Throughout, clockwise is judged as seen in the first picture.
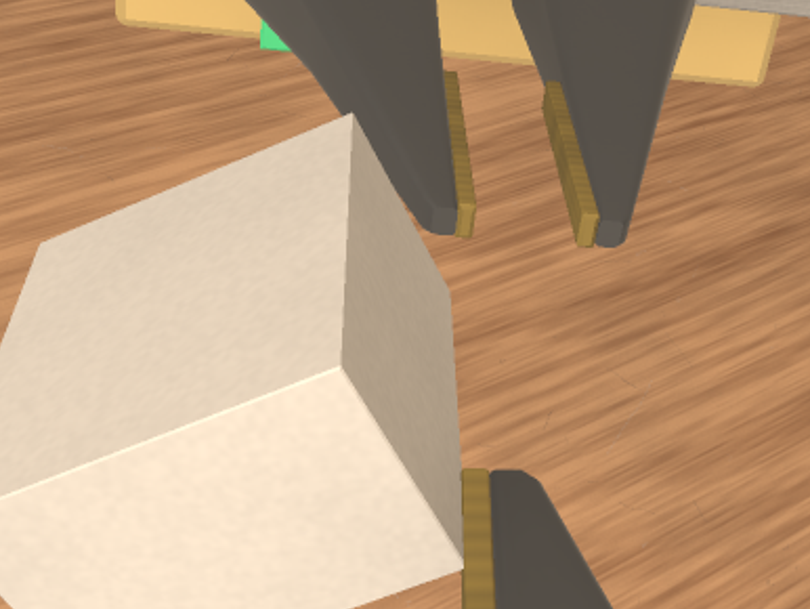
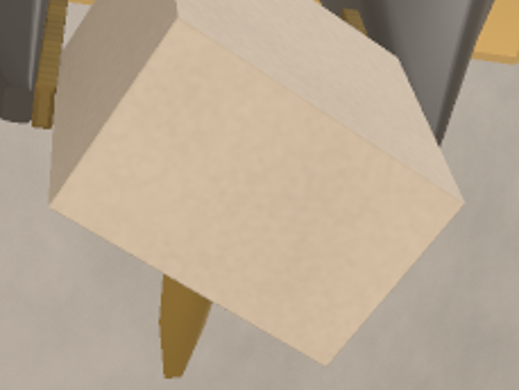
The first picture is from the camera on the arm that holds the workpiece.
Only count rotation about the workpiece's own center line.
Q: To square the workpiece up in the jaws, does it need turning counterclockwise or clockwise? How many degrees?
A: clockwise, 26°
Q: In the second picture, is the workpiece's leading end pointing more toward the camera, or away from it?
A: toward
